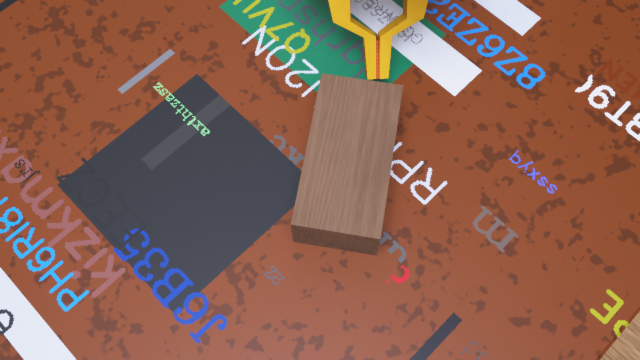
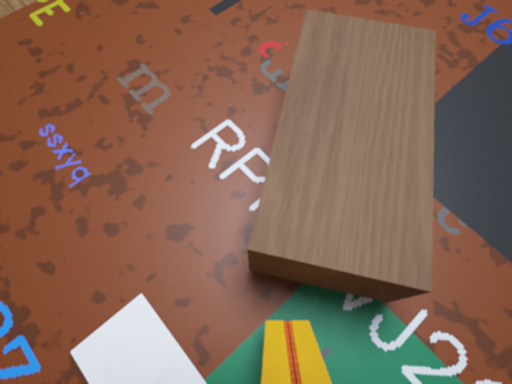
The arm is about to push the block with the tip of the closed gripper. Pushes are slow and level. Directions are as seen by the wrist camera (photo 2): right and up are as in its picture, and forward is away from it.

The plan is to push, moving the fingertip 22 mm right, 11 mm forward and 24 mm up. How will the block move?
It slides, and turns counterclockwise by about 10° (seen from above).

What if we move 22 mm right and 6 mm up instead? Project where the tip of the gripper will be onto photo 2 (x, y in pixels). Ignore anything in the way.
(360, 318)
